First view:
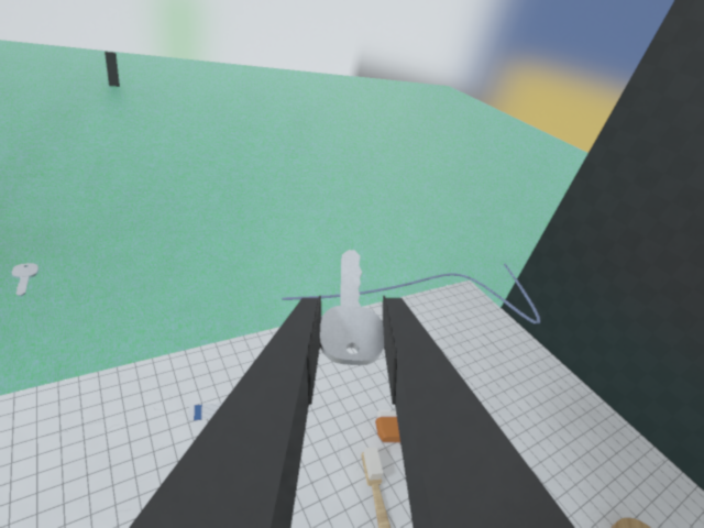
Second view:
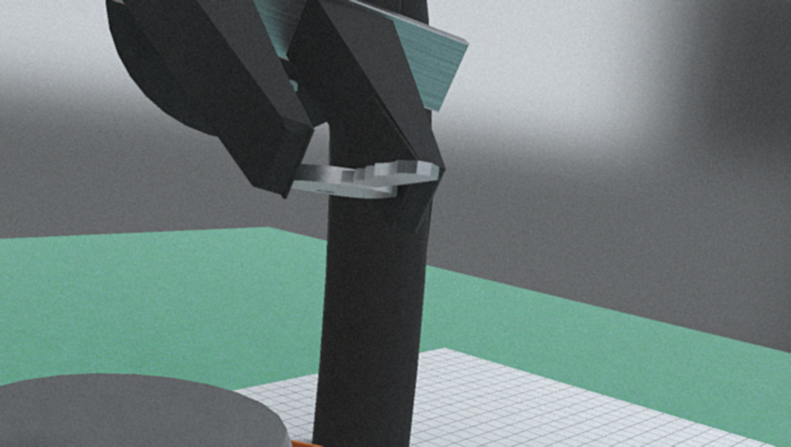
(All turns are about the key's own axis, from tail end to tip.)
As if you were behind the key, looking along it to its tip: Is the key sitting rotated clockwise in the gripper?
yes
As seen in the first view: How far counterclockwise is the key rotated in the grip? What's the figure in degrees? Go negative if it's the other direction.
-8
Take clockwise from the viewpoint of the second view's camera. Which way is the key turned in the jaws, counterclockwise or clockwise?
counterclockwise
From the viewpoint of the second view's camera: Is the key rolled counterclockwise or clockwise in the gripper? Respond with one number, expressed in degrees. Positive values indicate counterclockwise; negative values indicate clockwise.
8
